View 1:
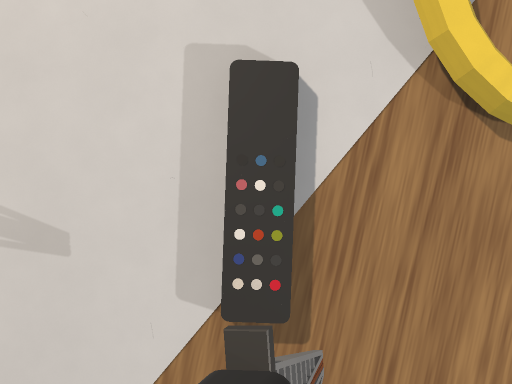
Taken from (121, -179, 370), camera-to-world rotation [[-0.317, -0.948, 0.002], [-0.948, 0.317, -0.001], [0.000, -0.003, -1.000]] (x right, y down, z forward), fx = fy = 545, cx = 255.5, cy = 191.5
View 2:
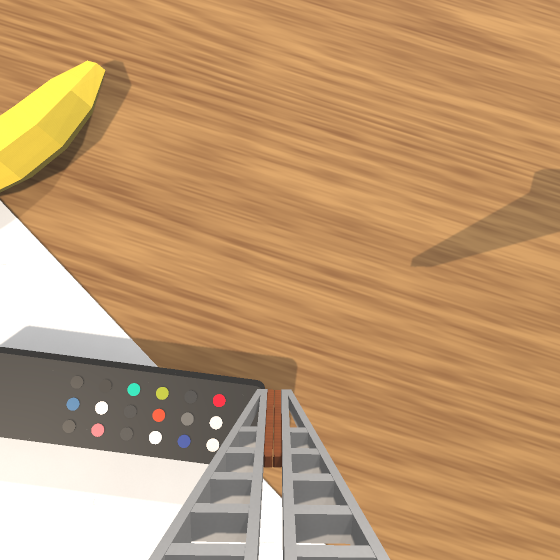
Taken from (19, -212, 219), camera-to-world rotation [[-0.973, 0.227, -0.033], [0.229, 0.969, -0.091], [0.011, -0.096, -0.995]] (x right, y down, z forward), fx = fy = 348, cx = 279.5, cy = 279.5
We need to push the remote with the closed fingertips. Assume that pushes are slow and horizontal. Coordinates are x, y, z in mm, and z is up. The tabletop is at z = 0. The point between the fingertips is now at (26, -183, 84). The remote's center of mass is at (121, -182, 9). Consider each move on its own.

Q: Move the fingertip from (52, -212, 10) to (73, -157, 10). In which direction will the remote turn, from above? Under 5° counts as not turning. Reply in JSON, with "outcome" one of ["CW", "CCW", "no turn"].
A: {"outcome": "CW"}

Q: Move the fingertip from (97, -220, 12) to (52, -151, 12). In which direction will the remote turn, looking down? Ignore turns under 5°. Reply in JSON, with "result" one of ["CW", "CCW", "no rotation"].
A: {"result": "CW"}

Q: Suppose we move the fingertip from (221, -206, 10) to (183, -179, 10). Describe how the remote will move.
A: It slides, and turns counterclockwise by about 10° (seen from above).

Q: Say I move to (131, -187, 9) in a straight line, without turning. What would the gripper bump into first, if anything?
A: The remote

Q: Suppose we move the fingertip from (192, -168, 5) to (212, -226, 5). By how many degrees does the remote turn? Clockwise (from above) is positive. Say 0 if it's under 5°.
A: 12

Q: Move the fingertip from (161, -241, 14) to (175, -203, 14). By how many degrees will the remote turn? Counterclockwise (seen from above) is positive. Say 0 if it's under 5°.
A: 14

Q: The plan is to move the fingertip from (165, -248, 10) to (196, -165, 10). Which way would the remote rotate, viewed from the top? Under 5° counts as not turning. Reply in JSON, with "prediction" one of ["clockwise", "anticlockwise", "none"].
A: {"prediction": "anticlockwise"}

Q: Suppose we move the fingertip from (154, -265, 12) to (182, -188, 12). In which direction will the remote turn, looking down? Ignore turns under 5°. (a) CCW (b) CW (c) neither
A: a

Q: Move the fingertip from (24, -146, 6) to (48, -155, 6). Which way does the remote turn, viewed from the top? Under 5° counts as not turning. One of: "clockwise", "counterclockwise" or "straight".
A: straight

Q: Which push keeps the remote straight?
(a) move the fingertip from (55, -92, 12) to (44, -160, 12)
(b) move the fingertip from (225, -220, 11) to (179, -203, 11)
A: (b)

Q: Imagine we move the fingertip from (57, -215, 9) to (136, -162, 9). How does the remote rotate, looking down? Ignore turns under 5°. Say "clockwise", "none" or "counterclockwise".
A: clockwise
